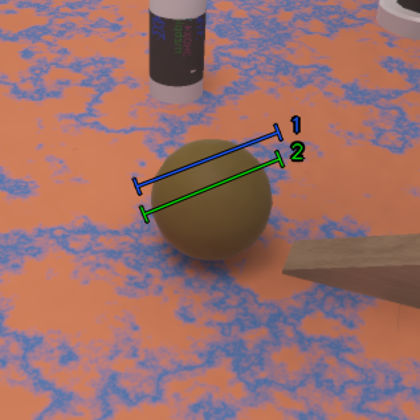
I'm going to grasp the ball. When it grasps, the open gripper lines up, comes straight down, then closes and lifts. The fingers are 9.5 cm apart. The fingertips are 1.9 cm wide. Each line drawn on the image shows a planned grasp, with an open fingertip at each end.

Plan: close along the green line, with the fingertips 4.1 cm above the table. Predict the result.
It's held firmly, and lifts cleanly.
